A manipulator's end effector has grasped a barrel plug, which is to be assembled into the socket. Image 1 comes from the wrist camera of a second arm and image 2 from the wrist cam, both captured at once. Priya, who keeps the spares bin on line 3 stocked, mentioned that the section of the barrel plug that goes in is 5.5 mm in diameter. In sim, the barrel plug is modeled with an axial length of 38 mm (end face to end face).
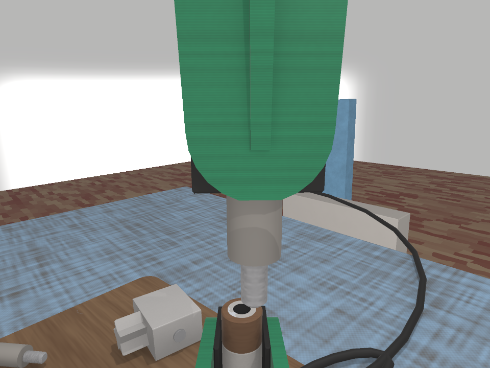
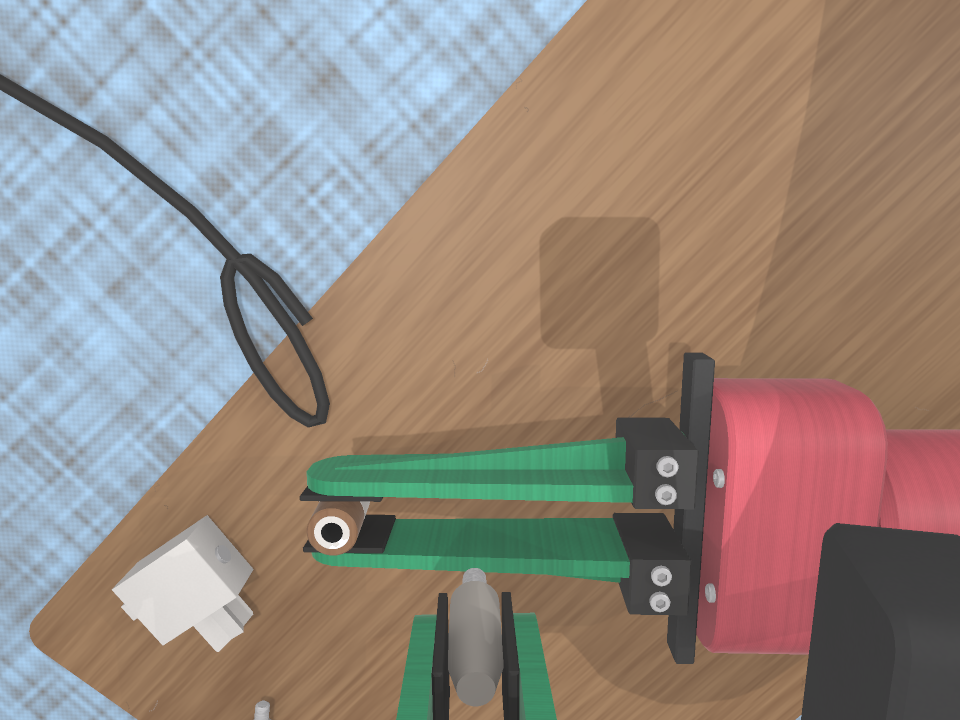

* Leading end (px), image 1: [254, 302]
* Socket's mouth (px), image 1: [241, 308]
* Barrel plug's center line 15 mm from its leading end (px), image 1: [254, 234]
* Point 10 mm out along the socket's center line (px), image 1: [241, 282]
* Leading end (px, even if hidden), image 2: [474, 576]
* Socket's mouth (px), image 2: [331, 532]
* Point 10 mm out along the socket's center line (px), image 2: [324, 550]
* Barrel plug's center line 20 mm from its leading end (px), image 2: [475, 628]
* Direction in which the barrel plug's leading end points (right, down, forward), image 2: [-0.02, -0.20, 0.98]
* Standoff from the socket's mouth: 28.7 mm
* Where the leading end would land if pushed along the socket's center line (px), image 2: [473, 522]
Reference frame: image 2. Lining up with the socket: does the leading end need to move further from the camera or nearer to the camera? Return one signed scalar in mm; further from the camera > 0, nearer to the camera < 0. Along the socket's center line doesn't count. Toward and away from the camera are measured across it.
11.5
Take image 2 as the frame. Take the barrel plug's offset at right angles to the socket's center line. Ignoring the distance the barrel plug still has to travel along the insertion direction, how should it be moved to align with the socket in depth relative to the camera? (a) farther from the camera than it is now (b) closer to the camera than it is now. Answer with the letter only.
a
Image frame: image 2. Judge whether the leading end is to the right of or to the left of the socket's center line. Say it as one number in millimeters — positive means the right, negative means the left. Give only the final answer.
38.0
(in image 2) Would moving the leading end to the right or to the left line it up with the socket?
Left
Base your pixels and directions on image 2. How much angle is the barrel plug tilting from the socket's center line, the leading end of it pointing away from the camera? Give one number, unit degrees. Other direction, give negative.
0
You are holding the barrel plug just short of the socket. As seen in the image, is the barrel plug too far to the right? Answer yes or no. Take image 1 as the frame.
Yes
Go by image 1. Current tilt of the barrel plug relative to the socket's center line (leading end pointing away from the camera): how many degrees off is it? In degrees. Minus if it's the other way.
0
